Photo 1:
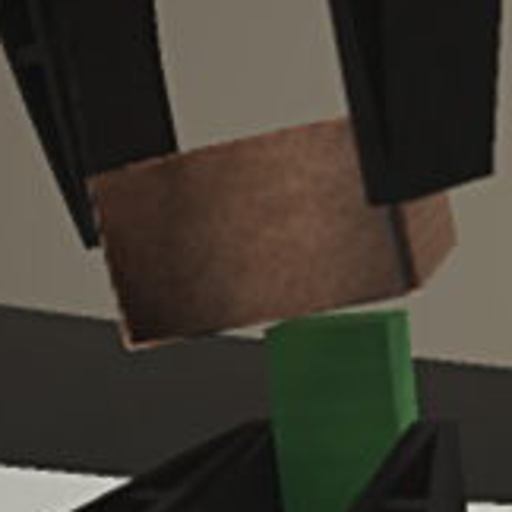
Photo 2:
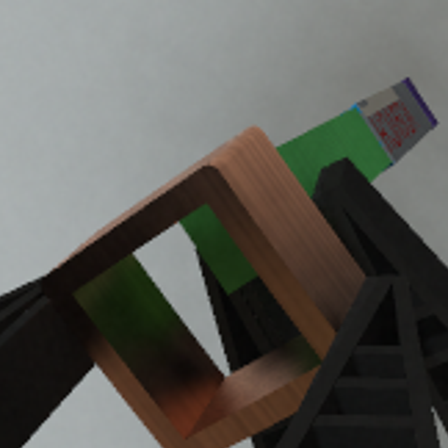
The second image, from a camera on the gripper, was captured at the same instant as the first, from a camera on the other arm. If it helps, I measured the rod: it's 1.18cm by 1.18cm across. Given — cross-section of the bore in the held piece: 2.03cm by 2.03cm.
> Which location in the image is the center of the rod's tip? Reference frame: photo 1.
(337, 318)
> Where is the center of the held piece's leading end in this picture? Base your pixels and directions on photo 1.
(303, 292)
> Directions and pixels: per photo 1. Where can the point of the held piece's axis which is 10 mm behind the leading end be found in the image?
(280, 185)
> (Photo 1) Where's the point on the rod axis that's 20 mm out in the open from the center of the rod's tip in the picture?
(321, 108)
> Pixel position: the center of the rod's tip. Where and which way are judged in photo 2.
(237, 229)
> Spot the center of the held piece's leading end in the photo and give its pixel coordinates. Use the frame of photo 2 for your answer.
(237, 273)
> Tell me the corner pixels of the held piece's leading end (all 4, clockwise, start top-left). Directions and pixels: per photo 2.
(92, 234), (257, 120), (393, 312), (222, 408)
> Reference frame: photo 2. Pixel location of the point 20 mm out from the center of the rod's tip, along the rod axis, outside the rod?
(181, 269)
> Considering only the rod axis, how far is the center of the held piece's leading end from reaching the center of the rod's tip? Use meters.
0.0030 m
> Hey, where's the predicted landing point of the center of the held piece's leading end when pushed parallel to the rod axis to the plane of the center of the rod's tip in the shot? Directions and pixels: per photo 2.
(244, 267)
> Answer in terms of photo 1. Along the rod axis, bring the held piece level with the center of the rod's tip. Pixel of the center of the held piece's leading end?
(307, 325)
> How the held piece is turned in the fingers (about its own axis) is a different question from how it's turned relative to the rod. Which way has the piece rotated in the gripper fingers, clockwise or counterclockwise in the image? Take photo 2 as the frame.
Counterclockwise
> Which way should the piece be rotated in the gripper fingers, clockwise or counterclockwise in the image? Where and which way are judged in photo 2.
Clockwise
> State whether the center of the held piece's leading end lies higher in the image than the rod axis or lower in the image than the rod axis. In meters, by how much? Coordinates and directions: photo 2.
Lower, 0.0046 m
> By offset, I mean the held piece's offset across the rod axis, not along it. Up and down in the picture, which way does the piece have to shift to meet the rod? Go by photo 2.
Up
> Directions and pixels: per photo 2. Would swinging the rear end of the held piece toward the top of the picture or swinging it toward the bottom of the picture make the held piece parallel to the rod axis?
Up
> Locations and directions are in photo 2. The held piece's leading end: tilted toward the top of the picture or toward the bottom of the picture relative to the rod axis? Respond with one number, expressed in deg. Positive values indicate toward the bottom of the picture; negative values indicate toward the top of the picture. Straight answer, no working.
-8.9
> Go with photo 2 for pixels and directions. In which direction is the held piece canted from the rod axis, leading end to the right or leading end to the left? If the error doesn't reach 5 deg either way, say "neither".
neither
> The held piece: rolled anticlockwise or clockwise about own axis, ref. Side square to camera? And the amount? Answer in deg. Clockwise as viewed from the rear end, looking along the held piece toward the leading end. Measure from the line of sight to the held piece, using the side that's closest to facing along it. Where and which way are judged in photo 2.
Clockwise, 16.8 deg
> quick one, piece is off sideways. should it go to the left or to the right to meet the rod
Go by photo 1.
to the right
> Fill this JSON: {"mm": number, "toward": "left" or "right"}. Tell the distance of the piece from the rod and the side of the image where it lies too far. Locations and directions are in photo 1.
{"mm": 3.0, "toward": "left"}
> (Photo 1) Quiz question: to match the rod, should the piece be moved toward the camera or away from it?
Away from it
